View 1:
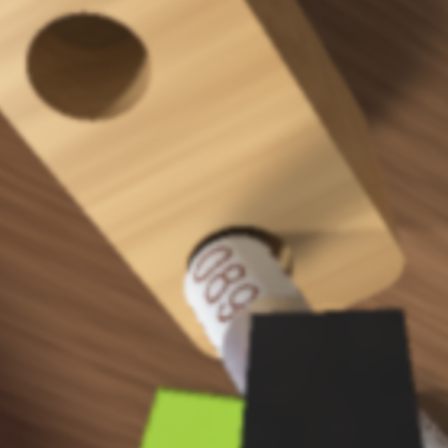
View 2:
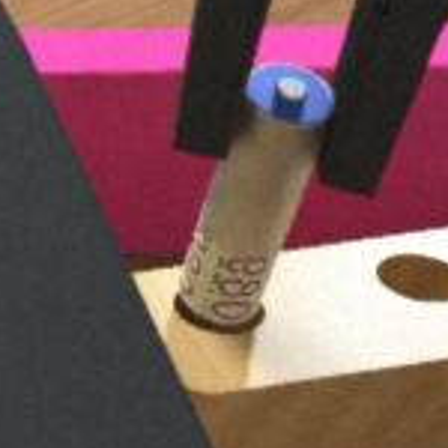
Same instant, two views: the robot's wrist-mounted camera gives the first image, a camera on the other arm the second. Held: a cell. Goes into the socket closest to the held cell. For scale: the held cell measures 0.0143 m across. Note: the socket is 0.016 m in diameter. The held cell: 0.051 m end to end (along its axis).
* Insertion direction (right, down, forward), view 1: [-0.15, -0.65, 0.75]
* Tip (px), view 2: (218, 292)
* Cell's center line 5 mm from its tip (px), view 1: (241, 295)
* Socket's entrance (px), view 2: (219, 307)
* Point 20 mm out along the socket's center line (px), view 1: (250, 358)
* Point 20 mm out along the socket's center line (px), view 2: (229, 211)
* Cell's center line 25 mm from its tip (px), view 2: (252, 198)

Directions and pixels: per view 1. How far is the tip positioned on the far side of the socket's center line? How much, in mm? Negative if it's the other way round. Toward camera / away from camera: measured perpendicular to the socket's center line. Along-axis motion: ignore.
0
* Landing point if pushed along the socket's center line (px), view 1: (230, 270)
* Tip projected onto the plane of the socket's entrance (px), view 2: (217, 302)
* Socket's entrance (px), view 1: (240, 268)
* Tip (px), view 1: (231, 279)
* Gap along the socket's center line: 2 mm
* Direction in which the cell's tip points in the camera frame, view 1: [-0.39, -0.49, 0.78]

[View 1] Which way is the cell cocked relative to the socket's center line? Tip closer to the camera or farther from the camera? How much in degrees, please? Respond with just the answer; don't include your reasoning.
8° farther

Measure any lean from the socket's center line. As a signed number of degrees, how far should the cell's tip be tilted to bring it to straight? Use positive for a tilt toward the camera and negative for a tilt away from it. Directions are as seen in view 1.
+8°
